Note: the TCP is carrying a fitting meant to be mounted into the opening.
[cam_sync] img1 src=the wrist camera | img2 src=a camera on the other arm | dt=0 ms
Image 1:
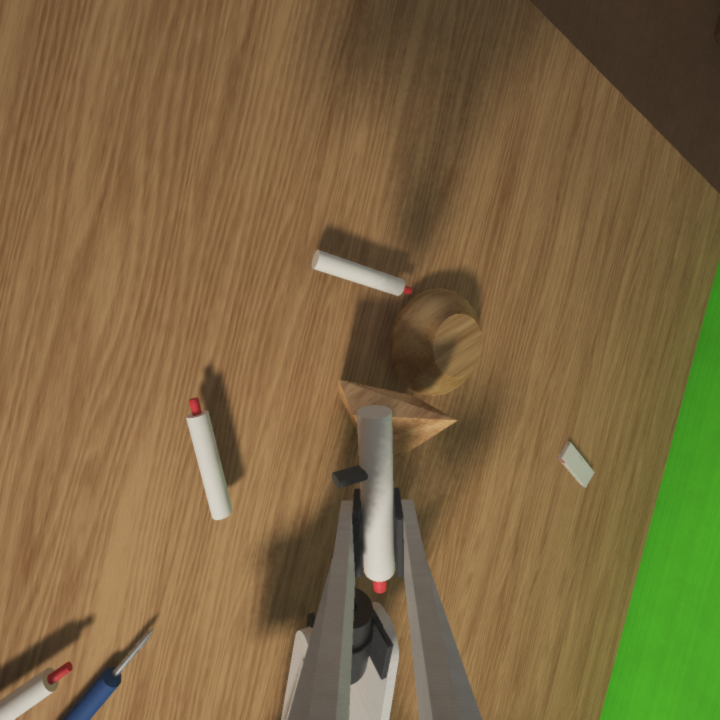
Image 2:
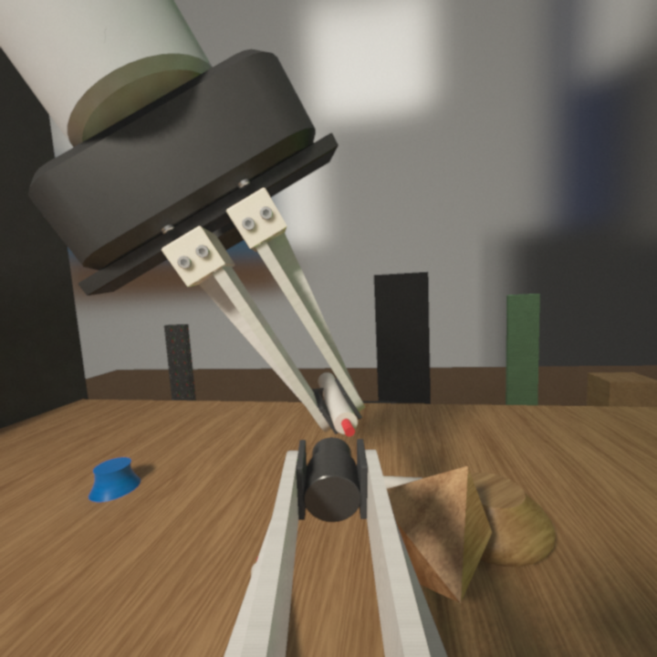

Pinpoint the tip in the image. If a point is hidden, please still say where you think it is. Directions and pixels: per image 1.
(379, 587)

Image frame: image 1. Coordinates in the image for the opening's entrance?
(350, 606)

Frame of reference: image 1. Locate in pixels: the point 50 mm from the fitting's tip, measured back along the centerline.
(375, 458)

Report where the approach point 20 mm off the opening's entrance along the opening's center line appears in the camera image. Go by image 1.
(358, 559)

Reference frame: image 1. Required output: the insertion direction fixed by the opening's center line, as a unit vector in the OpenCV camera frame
[-0.14, 0.96, 0.25]

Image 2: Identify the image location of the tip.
(349, 431)

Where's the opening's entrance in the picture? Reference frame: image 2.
(331, 454)

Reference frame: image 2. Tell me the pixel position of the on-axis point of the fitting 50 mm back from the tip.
(330, 389)

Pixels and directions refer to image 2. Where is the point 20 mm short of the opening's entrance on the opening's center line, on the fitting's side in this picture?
(331, 427)

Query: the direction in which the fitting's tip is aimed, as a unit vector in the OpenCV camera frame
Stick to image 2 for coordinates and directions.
[0.16, 0.18, -0.97]

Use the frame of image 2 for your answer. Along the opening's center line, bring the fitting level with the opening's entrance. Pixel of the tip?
(351, 445)

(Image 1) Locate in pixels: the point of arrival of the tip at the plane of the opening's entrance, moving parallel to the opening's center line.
(375, 609)

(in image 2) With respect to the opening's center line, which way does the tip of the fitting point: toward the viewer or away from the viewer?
Toward

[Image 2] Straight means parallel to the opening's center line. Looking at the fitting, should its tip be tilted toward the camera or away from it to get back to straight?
away

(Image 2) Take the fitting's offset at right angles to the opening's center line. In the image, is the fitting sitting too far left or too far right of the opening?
Right

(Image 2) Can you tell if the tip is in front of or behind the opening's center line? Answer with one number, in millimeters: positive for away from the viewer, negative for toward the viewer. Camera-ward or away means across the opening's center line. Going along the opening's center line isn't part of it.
-3.9

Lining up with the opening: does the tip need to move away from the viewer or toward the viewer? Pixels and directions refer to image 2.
Away

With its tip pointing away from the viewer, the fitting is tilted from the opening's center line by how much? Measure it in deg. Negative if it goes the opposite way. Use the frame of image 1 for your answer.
2

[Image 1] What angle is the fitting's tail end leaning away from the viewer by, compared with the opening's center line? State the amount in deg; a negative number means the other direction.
-2
